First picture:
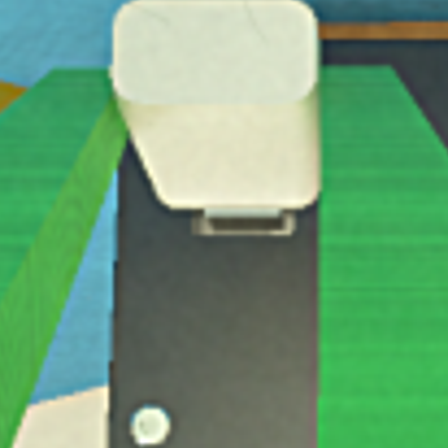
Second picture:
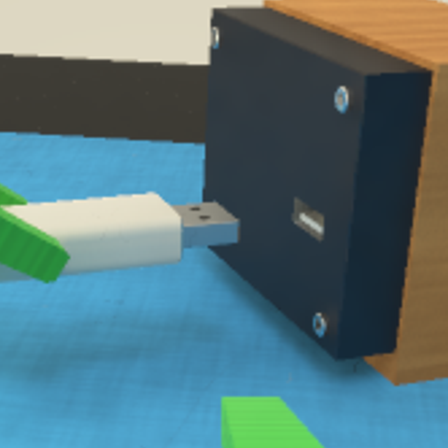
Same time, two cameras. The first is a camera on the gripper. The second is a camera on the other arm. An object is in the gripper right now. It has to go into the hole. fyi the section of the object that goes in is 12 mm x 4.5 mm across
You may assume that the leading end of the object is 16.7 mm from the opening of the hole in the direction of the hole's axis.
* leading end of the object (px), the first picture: [244, 190]
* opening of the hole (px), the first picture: [242, 215]
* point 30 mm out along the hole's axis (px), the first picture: [222, 158]
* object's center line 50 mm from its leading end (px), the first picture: [214, 53]
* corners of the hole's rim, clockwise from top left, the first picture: [193, 195], [292, 195], [292, 235], [191, 235]
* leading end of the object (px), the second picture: [227, 221]
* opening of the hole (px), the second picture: [308, 219]
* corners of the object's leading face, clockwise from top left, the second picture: [216, 201], [239, 220], [238, 243], [215, 223]
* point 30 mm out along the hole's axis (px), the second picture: [164, 232]
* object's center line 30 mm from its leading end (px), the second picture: [76, 236]
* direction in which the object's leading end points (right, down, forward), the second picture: [0.95, -0.14, 0.30]
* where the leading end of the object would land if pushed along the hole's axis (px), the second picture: [305, 214]
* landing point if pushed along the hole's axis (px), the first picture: [253, 219]
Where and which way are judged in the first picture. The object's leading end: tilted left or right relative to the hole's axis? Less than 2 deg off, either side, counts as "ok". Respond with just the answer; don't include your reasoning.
ok
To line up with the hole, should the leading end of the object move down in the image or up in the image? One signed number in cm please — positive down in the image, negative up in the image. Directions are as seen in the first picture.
-0.05
